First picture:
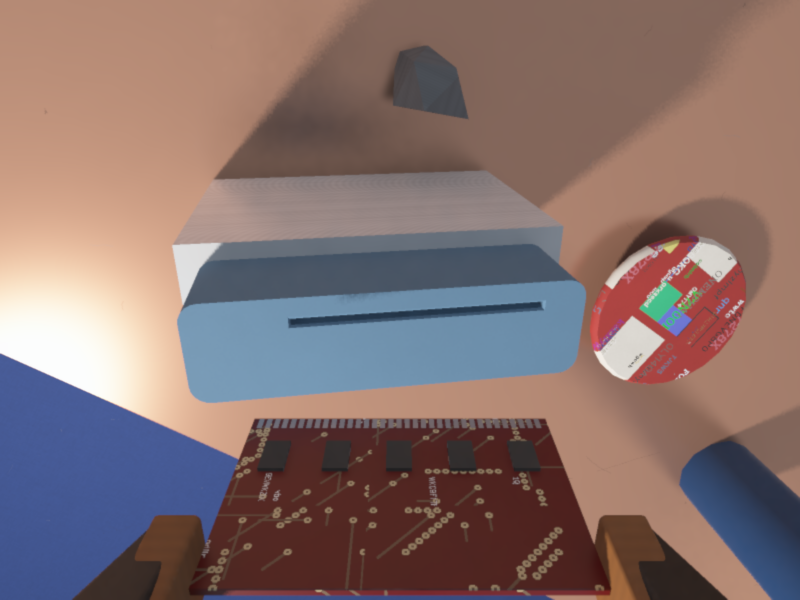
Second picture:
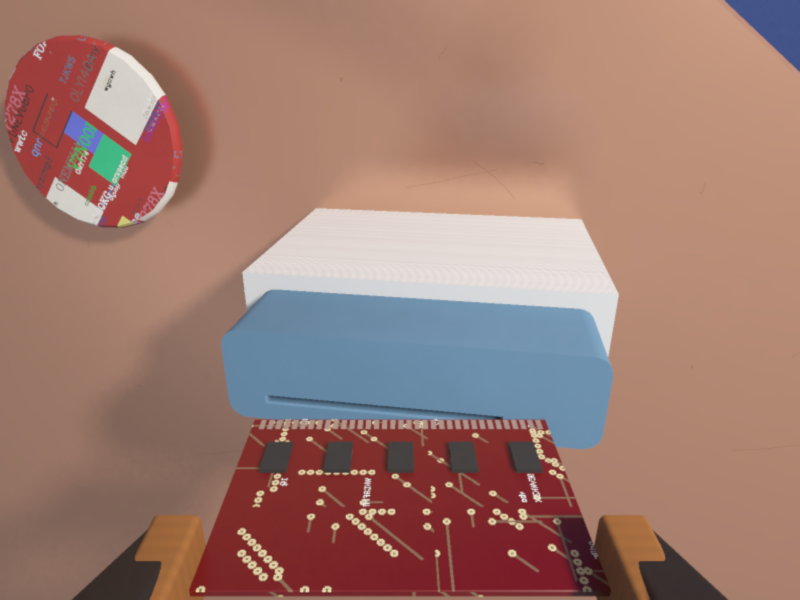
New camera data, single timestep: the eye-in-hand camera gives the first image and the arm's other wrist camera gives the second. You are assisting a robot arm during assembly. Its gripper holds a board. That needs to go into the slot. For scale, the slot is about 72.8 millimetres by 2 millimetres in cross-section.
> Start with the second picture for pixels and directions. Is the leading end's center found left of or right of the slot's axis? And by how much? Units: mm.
6.1 mm right
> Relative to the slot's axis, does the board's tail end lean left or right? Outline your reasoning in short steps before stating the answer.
Leading end at (399,421)
30 mm back along its center line: (399,511)
If it were straight, that would be at (376,509)
The difference has a component of 22.8 px right
At about 4.96 px/mm, that's 22.8 / 4.96 = 4.6 mm
Its tail end leans asin(4.6 / 30) = 9° that way, so its leading end points left
Answer: Right
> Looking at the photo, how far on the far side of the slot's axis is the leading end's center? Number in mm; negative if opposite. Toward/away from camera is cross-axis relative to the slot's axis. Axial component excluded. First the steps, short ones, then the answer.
The second picture: leading end at (399,421), slot at (380,409)
The first picture: leading end at (399,420), slot at (421,313)
Let g be the gap along the axis, d the offset away from the second picture's camera, and s the offset to the right in the second picture
s ≈ 6.1 mm
In the second picture it looks 1.3 mm out along the axis: 0.59 g + 0.81 d - 0.02 s = 1.3
In the first picture it looks 22.4 mm out along the axis: 0.48 g - 0.71 d - 0.52 s = 22.4
Solving: g = 26.9 mm, d = -17.8 mm
Answer: -17.8
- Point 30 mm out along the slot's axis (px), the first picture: (445,369)
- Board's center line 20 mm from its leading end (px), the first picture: (399,476)
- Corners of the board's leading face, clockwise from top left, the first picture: (260,418), (539,418), (538,423), (261,423)
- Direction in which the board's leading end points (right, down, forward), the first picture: [0.00, -0.41, 0.91]
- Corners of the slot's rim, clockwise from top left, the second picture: (270,397), (497,417), (496,423), (271,402)
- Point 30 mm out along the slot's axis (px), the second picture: (358,476)
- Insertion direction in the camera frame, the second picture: [0.16, -0.40, 0.90]
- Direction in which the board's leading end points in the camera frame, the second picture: [0.00, -0.41, 0.91]
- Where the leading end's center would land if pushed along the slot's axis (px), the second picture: (414,367)
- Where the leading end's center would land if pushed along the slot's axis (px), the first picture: (385,365)
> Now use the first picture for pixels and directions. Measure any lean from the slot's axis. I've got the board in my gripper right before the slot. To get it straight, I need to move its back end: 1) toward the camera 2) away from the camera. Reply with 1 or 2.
2
